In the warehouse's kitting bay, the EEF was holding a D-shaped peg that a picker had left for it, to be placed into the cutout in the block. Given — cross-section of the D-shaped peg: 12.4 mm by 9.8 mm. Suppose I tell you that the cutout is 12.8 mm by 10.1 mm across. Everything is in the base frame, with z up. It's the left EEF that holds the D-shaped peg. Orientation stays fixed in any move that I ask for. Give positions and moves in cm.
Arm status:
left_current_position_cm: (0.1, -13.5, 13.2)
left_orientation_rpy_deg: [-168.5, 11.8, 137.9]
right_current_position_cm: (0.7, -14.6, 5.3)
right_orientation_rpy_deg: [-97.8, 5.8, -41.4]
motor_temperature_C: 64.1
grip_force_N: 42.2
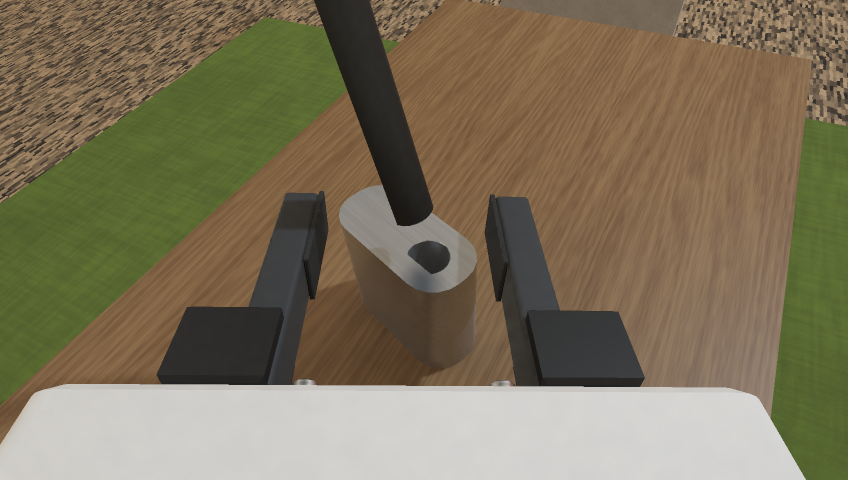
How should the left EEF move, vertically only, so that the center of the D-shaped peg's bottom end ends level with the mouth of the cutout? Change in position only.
(0.0, 0.0, -1.6)
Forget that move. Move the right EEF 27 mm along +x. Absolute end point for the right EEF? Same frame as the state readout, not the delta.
(3.4, -14.6, 5.3)
